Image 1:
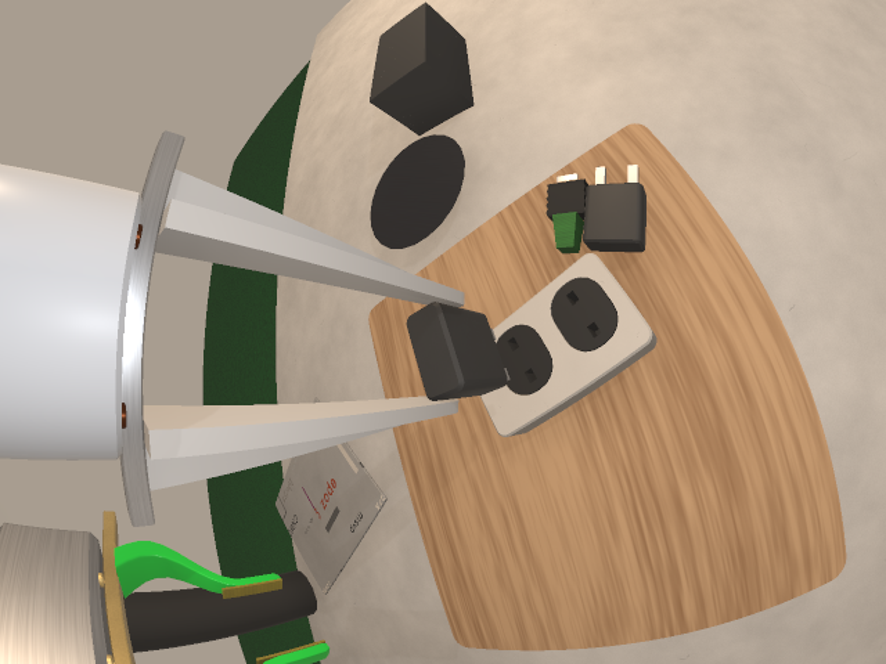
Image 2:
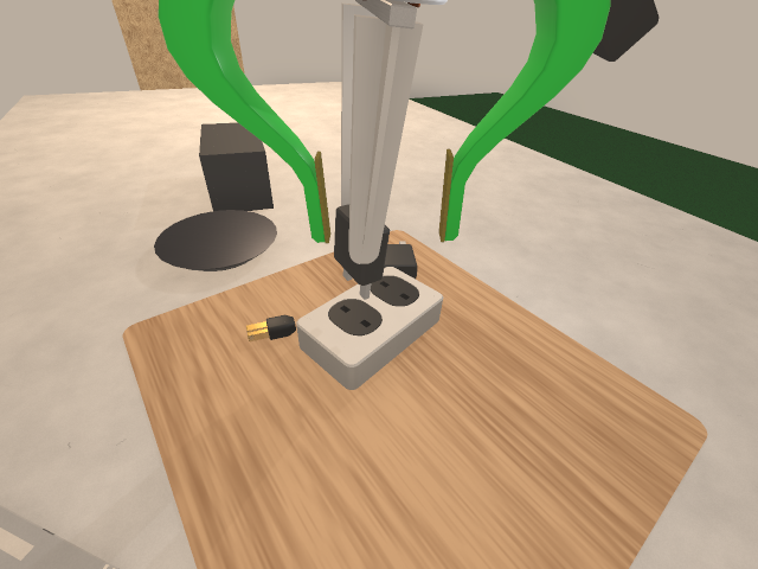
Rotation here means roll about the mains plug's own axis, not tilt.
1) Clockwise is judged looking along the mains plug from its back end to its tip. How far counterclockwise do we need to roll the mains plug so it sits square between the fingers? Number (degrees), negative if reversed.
-25
